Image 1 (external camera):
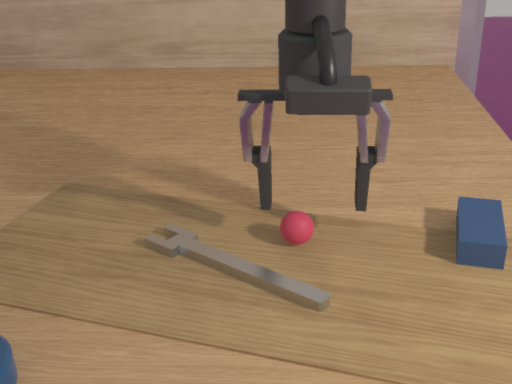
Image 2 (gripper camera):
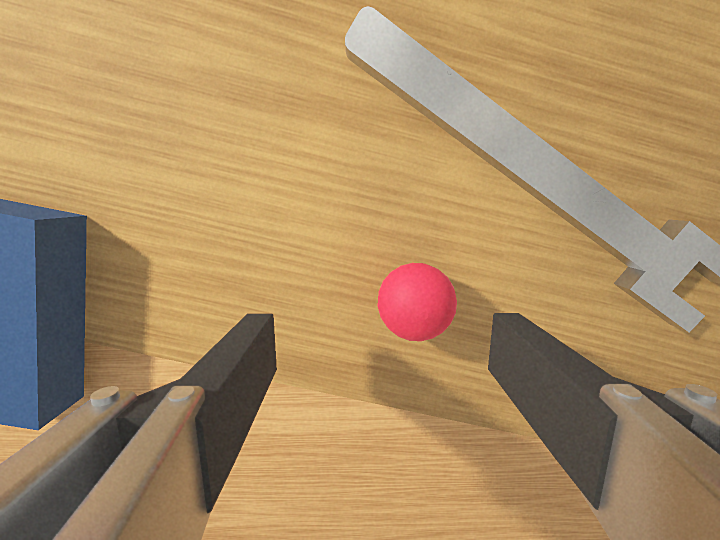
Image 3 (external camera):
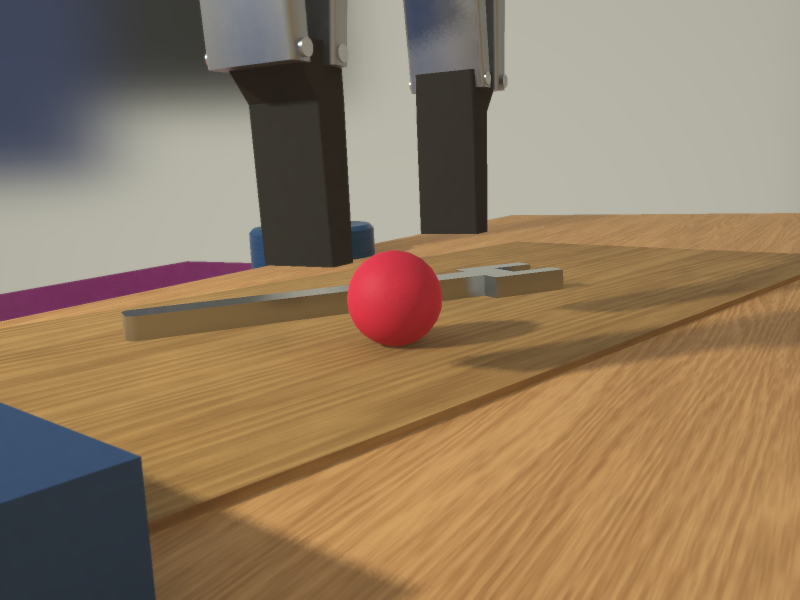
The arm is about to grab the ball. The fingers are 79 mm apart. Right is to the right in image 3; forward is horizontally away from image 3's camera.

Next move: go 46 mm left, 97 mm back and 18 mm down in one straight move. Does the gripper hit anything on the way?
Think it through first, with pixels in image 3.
Path of the gripper's tip: (392, 246) to (163, 395)
Height above the table: 36 mm to 18 mm
After 22 mm, a finger hits the ball at (396, 250).
Answer: Yes
